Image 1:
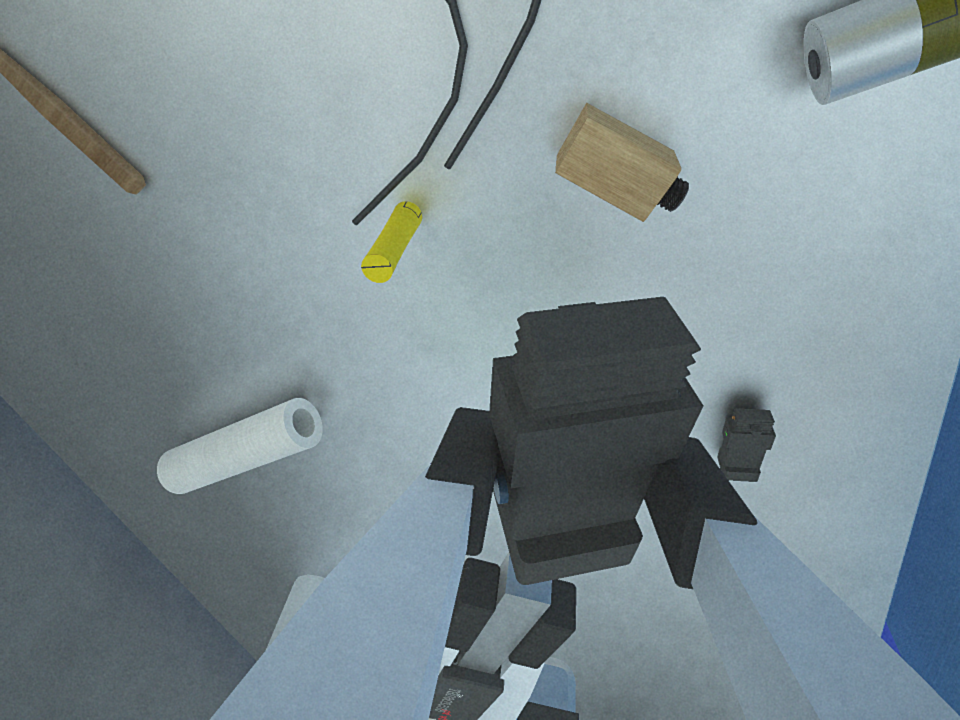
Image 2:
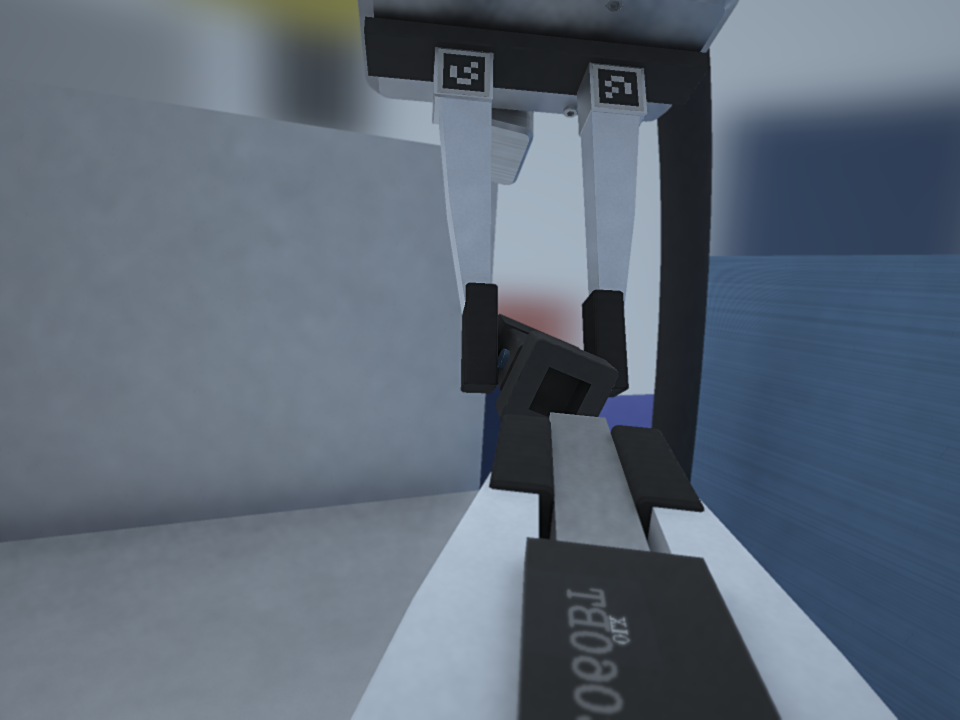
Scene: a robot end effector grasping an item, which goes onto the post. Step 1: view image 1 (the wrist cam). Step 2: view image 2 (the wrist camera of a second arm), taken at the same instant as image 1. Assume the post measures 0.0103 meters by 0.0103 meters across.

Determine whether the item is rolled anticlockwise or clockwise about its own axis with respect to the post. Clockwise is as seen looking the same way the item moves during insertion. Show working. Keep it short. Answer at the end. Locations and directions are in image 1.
Across its leading end, its midline runs from (503, 531) to (612, 511)
Matched to the post, that would run from (501, 512) to (616, 529)
So it's rolled about 20° anticlockwise
So: anticlockwise
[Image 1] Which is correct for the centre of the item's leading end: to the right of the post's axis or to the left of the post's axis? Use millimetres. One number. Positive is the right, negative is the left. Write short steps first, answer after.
Leading end at (558, 520), post at (529, 576)
Gap along the axis ≈ 25.3 mm
Pushed straight on, it lands at (521, 576)
Its miss has a component of 8.9 px to the left
Scale that way ≈ 4.32 px/mm
Offset = 8.9 / 4.32 = 2.1 mm
So: -2.1
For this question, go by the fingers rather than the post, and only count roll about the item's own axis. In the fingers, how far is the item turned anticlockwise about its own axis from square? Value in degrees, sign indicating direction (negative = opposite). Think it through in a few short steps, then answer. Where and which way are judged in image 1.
Across its leading end, its midline runs from (503, 531) to (612, 511)
Square in the fingers, that would run from (501, 512) to (616, 529)
So it's rolled about 20° anticlockwise
So: 20
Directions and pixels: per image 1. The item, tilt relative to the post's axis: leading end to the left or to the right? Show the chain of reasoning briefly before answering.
Leading end at (558, 520)
30 mm back along its center line: (584, 422)
If it were straight, that would be at (622, 426)
The difference has a component of 37.4 px to the left
At about 6.11 px/mm, that's 37.4 / 6.11 = 6.1 mm
Its back end leans asin(6.1 / 30) = 12° that way, so its leading end points to the right
So: right
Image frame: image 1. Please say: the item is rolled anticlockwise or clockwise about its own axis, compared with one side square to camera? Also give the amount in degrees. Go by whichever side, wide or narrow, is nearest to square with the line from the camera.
anticlockwise, 31°
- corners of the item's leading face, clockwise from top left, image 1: (490, 481), (592, 464), (634, 564), (518, 587)
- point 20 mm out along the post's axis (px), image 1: (559, 533)
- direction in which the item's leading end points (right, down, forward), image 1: [-0.03, 0.71, 0.71]
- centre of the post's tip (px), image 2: (574, 440)
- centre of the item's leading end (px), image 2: (559, 396)
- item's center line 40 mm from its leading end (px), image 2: (528, 351)
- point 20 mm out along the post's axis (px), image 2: (569, 407)
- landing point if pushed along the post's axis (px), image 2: (564, 436)
